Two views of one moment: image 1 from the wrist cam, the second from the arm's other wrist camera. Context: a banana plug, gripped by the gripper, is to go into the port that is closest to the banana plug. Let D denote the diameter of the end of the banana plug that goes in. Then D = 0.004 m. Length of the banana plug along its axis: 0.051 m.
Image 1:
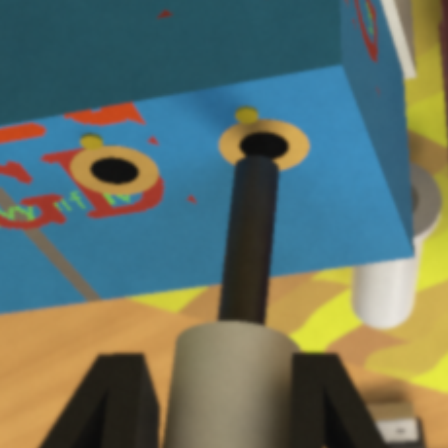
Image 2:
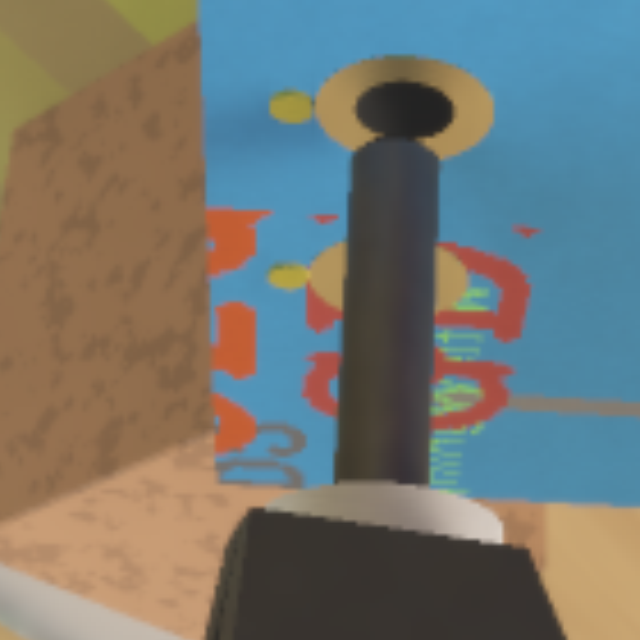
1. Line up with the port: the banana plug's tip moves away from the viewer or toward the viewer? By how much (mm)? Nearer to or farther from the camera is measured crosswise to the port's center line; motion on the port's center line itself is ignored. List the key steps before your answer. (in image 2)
Image 2: tip at (395, 151), port at (405, 110)
Image 1: tip at (257, 162), port at (264, 146)
Let g be the gap along the axis, d the offset away from image 2's camera, and s the offset to the right in image 2
s ≈ -0.3 mm
In image 2 it looks 1.8 mm out along the axis: 0.81 g + 0.59 d = 1.8
In image 1 it looks -0.5 mm across the axis (right is positive): -0.94 d + 0.33 s = -0.5
Solving: g = 1.9 mm, d = 0.4 mm
=> 0.4 mm toward
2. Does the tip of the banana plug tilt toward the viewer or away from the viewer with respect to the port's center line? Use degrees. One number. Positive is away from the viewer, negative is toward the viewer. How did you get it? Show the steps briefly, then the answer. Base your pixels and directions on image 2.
If it were straight, the banana plug would be seen about 55° from end-on
It's seen about 59° from end-on
Its rear end leans 59 - 55 = 4° away from the viewer, so its tip points toward the viewer
=> -4
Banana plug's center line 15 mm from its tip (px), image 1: (242, 315)
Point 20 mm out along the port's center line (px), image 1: (260, 349)
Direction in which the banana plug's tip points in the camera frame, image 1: [0.07, -0.87, 0.48]
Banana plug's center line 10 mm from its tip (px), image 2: (387, 353)
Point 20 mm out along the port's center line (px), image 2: (387, 513)
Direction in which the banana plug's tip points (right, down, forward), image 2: [0.03, -0.90, 0.43]
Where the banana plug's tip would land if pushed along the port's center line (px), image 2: (397, 115)
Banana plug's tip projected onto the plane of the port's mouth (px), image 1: (258, 144)
